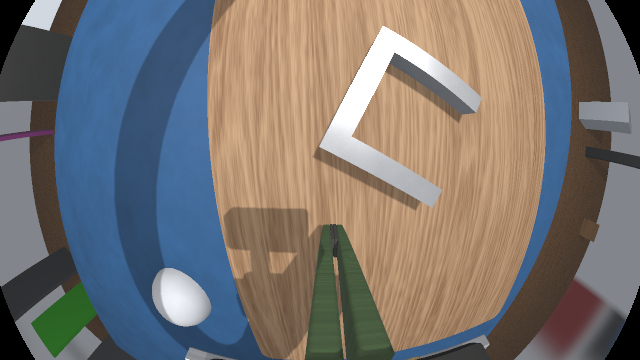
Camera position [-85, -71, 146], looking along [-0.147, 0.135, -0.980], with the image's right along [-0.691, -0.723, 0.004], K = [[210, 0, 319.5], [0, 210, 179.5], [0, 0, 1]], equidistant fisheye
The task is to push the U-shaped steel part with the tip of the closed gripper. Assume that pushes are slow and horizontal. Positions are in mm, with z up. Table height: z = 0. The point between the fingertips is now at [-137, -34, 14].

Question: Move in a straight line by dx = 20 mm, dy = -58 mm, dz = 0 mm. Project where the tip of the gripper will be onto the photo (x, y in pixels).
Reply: [376, 153]

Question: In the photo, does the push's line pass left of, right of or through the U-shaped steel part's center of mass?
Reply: Through it

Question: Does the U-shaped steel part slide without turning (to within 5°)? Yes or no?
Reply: Yes

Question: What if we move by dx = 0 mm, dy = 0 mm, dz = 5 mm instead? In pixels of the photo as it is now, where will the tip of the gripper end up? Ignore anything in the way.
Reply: [332, 235]

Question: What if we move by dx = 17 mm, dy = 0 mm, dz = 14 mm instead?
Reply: [315, 224]
